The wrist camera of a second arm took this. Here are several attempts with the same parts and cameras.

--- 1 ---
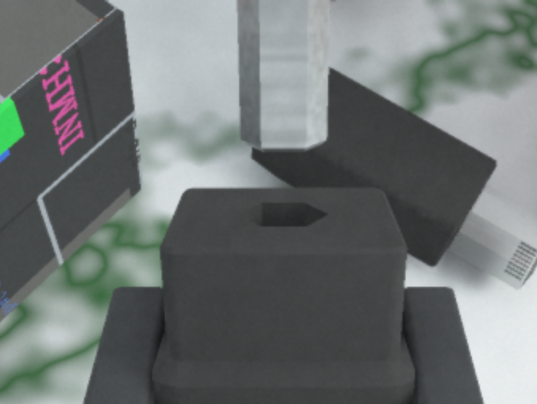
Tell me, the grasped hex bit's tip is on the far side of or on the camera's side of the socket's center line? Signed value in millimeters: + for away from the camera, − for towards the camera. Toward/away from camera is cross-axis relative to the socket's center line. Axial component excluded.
0.0

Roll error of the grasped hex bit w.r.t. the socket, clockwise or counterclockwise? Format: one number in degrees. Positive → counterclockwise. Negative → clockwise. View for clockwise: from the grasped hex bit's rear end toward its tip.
0

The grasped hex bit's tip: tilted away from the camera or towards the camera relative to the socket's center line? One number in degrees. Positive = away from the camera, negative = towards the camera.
0
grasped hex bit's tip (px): (283, 144)

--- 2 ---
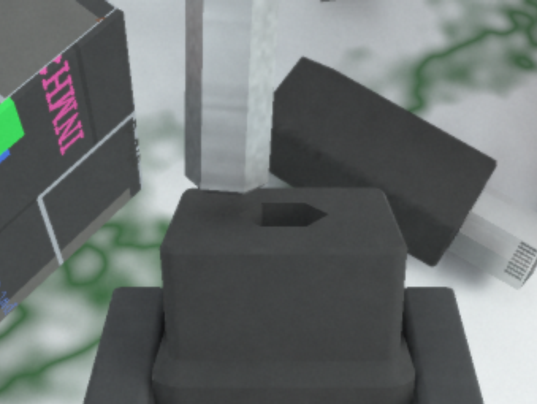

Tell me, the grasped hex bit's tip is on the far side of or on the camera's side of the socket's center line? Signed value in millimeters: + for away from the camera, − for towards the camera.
+0.7

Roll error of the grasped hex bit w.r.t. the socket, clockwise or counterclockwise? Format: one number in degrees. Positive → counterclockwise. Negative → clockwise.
-2

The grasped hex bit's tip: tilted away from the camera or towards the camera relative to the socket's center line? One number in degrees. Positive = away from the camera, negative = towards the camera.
+4
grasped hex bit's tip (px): (226, 183)

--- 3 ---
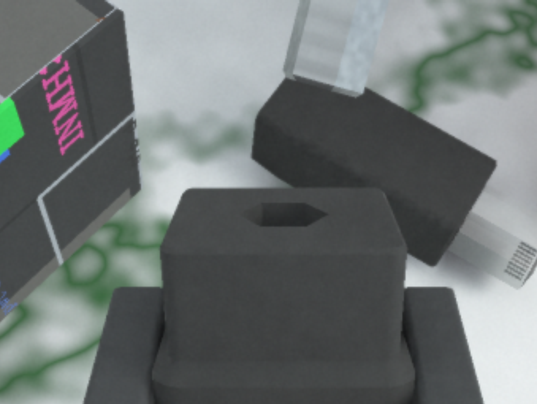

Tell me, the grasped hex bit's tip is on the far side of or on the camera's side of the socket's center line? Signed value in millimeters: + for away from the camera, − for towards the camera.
+2.7

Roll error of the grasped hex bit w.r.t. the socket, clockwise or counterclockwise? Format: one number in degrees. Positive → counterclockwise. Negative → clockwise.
-17

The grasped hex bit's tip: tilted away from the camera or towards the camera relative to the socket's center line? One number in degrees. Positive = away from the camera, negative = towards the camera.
-7
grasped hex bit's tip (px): (320, 87)

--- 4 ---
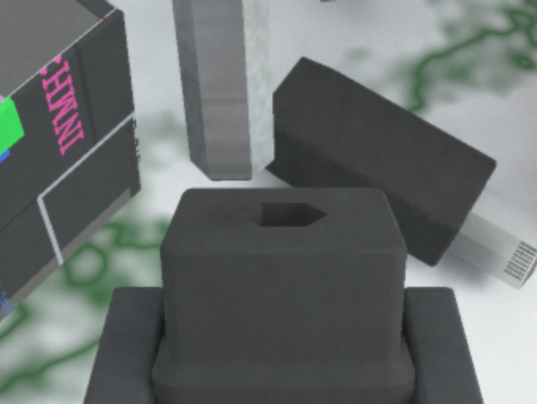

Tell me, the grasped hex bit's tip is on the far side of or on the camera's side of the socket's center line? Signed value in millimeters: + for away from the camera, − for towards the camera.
+1.1

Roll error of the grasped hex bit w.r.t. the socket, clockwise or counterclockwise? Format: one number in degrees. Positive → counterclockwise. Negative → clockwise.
0

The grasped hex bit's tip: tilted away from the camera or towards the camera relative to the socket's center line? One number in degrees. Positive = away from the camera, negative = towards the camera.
+16
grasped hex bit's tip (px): (232, 164)

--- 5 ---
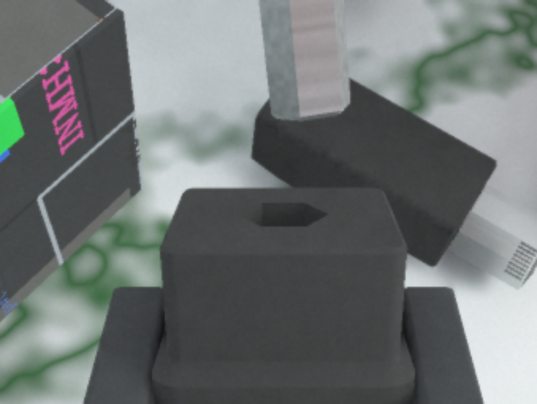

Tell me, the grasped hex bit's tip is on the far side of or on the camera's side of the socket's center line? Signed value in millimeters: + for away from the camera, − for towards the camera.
+4.8

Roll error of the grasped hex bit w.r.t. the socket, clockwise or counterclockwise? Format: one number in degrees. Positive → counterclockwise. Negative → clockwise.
+13

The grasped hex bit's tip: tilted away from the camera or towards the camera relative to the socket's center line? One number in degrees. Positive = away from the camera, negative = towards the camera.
0
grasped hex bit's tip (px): (311, 113)

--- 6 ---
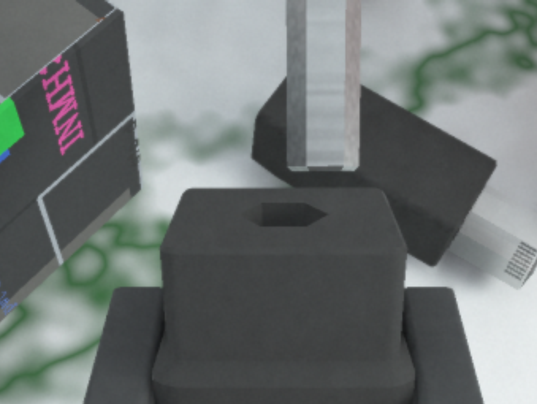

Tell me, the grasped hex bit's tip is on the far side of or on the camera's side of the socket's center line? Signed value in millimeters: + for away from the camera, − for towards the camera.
+12.7

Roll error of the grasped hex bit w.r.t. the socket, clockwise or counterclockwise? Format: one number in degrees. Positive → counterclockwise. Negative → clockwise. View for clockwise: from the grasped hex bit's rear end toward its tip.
+1

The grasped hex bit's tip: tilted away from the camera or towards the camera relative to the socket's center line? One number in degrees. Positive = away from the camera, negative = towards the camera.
-14
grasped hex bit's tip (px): (323, 170)

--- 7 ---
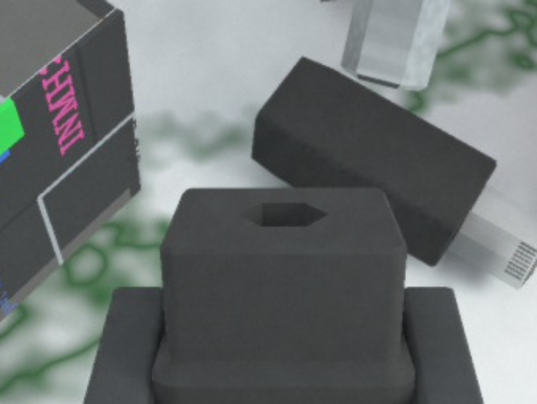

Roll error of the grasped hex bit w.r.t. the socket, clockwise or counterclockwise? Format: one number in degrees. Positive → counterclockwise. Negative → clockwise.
-14

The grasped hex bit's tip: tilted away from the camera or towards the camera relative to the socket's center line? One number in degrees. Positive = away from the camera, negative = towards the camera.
-1
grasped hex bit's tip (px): (382, 81)

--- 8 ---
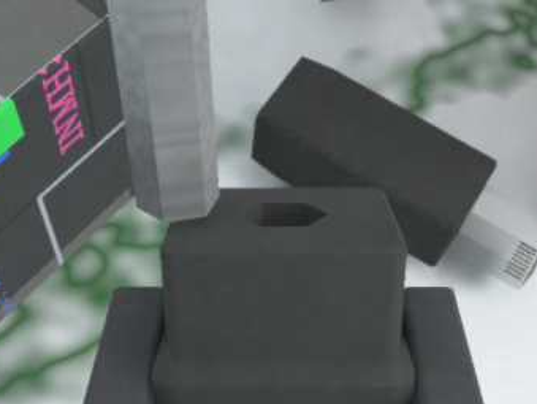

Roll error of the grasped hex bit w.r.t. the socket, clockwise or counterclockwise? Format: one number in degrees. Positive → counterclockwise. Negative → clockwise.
+16

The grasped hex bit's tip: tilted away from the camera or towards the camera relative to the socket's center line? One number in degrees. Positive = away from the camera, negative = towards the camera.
+13
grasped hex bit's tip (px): (178, 206)
